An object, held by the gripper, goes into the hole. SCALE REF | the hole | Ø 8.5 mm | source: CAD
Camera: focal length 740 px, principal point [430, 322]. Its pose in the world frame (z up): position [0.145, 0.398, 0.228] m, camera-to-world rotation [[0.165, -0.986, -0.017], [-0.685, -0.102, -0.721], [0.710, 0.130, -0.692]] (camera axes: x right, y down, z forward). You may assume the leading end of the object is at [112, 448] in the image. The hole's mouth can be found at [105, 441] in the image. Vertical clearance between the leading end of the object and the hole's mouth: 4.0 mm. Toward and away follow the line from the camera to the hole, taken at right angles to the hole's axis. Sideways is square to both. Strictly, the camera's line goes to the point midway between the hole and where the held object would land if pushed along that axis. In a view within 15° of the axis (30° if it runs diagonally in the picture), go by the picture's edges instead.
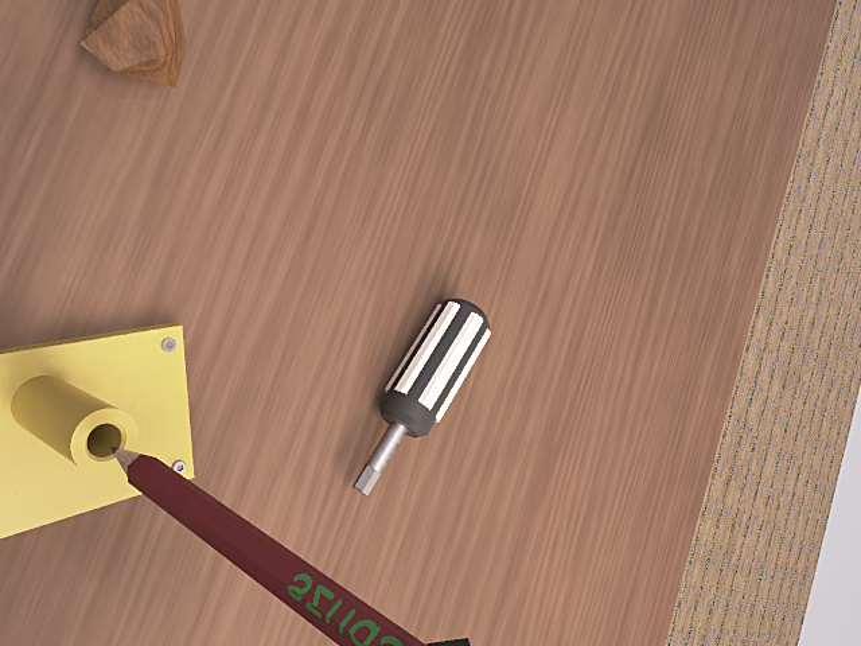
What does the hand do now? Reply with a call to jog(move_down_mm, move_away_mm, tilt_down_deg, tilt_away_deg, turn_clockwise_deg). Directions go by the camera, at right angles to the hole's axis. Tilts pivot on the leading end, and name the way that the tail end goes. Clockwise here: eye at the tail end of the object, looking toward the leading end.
jog(-0.5, -0.4, -3, -6, 0)

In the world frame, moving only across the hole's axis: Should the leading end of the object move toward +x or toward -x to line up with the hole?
+x

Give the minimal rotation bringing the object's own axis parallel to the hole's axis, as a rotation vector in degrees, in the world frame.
[-4, 6, 0]

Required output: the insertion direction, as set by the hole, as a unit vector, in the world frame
[0.00, 0.00, -1.00]

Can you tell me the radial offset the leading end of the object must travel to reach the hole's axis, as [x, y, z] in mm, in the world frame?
[0.6, 0.0, 0.0]
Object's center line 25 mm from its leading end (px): [165, 487]
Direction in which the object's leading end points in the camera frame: [-0.74, -0.23, 0.63]
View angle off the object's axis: 34°
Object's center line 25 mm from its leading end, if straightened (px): [159, 476]
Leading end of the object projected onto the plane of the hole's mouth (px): [105, 443]
